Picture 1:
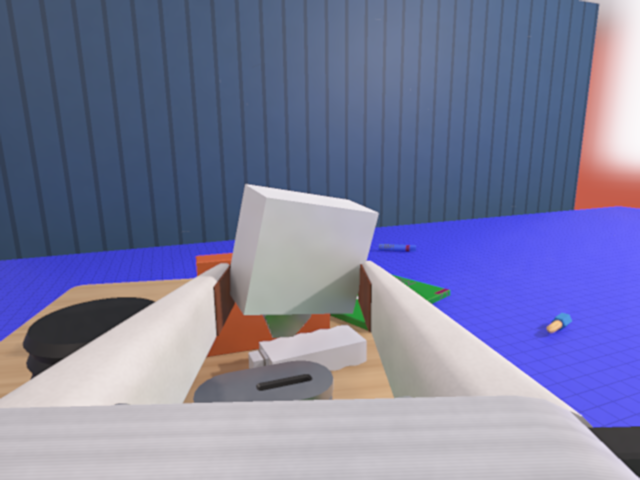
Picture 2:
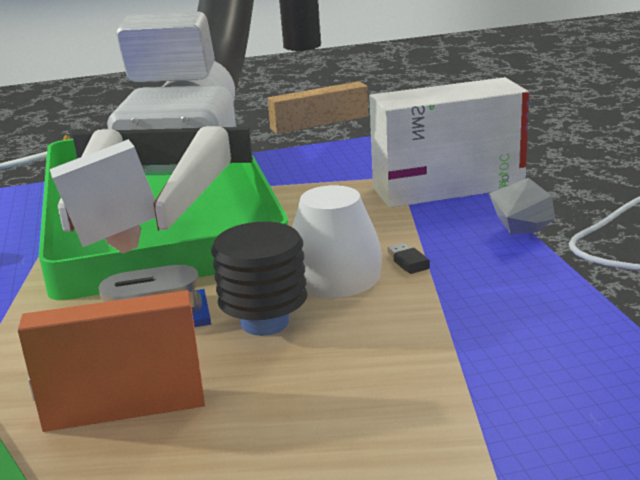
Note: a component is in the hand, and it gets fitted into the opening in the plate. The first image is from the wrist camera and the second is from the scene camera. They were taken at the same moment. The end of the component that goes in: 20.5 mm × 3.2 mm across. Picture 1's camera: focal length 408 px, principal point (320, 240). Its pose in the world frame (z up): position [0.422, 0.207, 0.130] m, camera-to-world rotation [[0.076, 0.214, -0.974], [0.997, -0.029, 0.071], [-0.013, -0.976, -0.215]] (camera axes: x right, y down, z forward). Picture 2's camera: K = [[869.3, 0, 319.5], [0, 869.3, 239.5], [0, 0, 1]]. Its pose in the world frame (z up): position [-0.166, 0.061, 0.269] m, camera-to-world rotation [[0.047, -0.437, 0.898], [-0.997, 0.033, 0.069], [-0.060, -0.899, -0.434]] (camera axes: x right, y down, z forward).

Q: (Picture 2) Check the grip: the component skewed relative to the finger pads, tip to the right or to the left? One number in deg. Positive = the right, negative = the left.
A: 13.1
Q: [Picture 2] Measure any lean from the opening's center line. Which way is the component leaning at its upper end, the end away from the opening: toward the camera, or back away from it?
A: Back away from it
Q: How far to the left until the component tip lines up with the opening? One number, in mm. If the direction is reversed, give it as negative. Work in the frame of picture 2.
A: 0.1
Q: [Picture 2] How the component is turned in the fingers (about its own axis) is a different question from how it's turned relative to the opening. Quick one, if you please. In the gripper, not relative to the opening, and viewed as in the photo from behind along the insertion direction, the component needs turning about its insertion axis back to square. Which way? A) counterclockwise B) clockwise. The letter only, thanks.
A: B
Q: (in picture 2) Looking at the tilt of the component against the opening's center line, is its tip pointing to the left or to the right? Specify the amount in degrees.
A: 11.9 deg right
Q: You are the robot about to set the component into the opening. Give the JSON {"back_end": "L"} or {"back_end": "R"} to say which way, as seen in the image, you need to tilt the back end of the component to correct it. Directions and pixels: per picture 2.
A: {"back_end": "R"}
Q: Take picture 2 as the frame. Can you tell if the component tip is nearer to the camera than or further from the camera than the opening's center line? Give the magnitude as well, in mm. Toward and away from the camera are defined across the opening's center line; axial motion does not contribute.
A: 0.1 mm further
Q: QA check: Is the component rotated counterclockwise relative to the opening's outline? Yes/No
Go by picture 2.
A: Yes
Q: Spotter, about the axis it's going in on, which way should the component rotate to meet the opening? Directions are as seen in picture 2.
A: Clockwise
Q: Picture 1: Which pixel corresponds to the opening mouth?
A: (284, 382)
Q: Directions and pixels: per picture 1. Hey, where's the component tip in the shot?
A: (282, 336)
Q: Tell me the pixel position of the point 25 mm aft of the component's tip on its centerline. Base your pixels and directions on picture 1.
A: (295, 278)
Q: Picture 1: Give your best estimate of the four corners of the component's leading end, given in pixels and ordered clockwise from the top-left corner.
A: (271, 336), (292, 335), (293, 337), (272, 338)
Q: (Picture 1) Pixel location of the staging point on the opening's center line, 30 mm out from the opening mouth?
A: (282, 313)
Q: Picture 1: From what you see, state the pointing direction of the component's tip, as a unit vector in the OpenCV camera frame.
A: [-0.22, 0.95, 0.22]
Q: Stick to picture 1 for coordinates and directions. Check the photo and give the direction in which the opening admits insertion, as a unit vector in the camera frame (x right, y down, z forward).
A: [0.01, 0.98, 0.22]
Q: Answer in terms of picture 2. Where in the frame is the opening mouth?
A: (135, 281)
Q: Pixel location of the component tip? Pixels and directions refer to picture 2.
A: (130, 250)
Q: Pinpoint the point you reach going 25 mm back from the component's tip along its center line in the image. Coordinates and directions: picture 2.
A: (113, 210)
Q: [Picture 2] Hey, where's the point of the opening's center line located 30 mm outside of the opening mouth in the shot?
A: (127, 234)
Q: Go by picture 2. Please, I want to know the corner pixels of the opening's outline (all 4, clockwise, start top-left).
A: (116, 282), (153, 277), (154, 280), (116, 286)
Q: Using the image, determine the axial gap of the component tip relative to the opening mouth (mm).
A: 20.3
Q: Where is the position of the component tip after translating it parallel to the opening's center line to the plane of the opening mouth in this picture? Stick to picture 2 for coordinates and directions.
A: (135, 281)
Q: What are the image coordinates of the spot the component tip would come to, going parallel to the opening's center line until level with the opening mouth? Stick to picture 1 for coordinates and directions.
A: (284, 382)
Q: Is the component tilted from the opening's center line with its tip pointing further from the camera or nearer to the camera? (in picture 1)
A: further
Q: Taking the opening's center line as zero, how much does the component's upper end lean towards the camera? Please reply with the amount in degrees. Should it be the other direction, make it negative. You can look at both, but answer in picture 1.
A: 2.3
